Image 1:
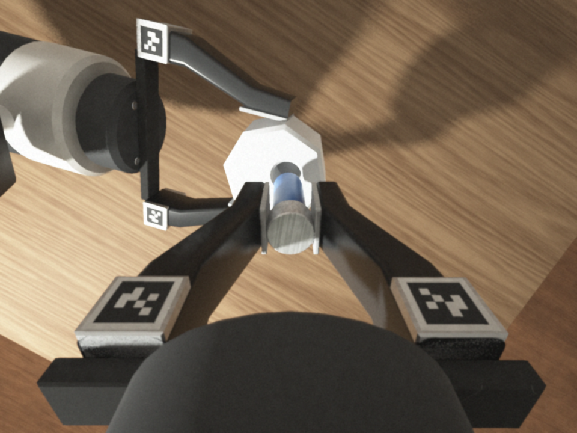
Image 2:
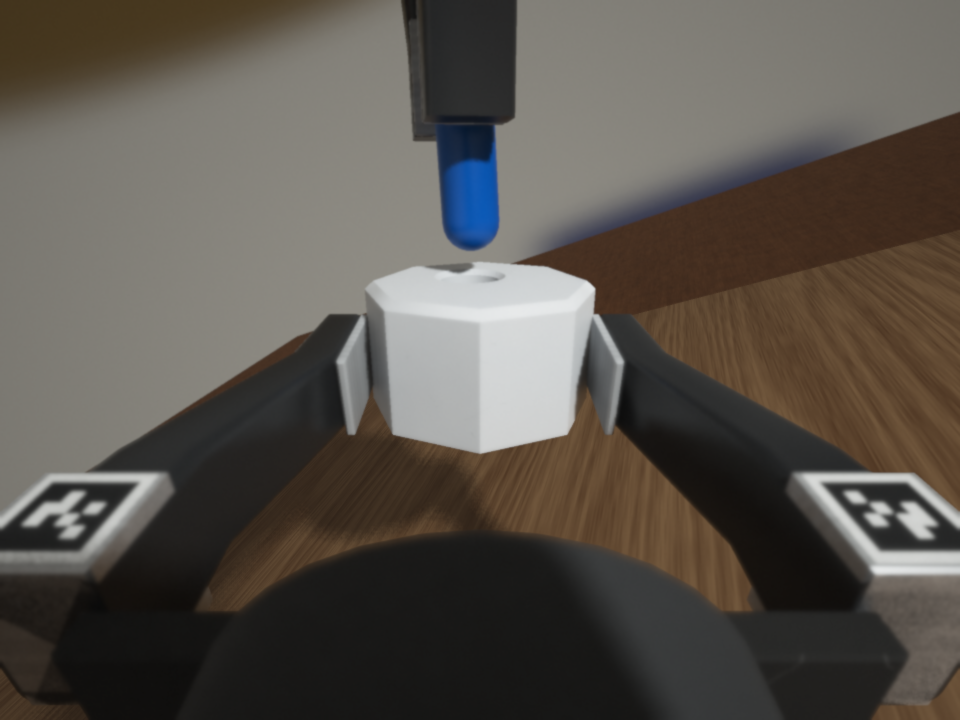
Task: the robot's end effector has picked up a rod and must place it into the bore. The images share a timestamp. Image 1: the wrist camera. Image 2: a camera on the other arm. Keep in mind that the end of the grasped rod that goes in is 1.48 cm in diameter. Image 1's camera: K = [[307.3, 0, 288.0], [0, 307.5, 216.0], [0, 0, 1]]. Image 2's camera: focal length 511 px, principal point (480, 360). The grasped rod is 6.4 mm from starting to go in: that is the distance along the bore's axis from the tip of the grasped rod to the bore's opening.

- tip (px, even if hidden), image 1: (287, 182)
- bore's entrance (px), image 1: (286, 176)
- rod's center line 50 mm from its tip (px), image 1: (290, 228)
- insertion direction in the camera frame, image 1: [0.09, -0.48, 0.87]
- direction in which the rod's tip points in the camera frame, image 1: [-0.02, -0.45, 0.89]
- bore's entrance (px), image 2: (470, 275)
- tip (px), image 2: (472, 250)
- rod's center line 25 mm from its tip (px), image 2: (466, 148)
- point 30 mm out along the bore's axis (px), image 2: (469, 153)
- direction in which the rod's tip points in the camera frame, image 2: [0.06, 0.97, 0.26]
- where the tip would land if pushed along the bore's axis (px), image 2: (472, 274)
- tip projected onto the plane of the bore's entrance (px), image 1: (288, 177)
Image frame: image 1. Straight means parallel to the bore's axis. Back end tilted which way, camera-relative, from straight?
Toward the camera.
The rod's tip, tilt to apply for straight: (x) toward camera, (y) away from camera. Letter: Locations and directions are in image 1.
x
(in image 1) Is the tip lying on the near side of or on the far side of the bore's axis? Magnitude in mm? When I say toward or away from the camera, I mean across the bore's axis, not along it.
far side, 0.6 mm
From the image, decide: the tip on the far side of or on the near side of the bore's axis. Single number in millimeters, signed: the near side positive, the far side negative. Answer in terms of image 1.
-0.6
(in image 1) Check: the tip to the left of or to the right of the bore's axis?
right
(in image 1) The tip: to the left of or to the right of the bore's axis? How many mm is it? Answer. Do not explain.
right, 1.3 mm
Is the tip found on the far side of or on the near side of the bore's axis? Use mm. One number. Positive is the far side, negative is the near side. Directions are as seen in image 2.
1.3
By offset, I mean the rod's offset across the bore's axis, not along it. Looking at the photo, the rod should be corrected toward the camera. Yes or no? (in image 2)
Yes
